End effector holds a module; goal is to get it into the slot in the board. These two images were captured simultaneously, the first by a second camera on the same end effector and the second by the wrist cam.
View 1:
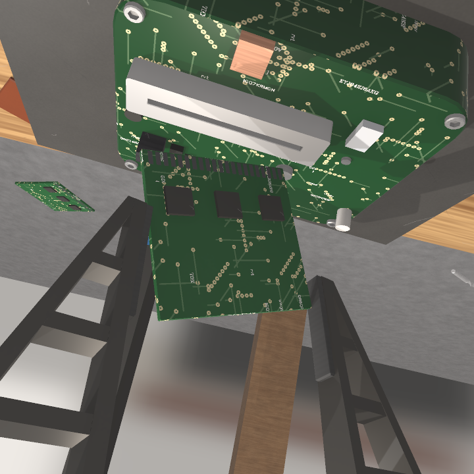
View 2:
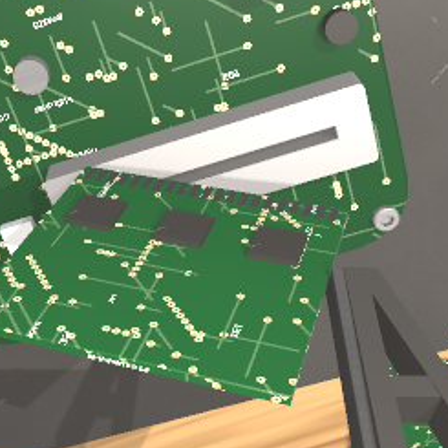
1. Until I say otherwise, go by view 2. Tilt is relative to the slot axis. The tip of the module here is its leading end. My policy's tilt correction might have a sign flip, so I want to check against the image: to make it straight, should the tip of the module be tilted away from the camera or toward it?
The tip should be tilted away from the camera.
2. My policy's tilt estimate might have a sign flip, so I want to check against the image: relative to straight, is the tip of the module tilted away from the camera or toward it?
The tip is tilted toward the camera.
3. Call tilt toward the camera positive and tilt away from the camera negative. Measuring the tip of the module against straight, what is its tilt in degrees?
+3°
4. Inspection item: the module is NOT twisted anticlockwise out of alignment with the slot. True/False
True
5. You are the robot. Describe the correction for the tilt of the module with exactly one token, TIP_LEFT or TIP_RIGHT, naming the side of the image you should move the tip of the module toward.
TIP_LEFT
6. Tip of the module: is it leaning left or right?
Right.
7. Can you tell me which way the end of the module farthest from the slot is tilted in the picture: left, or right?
Left
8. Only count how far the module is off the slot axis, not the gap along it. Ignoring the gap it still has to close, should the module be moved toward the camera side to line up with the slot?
No
